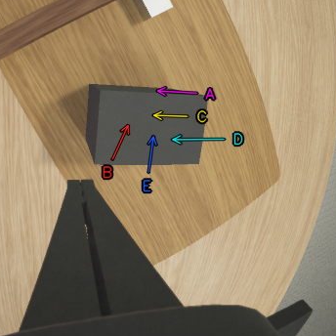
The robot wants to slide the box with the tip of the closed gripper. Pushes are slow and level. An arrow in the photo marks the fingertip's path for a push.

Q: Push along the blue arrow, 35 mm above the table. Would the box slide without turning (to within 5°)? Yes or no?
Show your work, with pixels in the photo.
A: The push goes from (148, 172) to (153, 136).
In the photo, it goes mostly up.
The center of mass is at (140, 120).
The push's line passes right of the center of mass.
Pushing up, right of the center of mass, turns it counterclockwise.
Answer: No
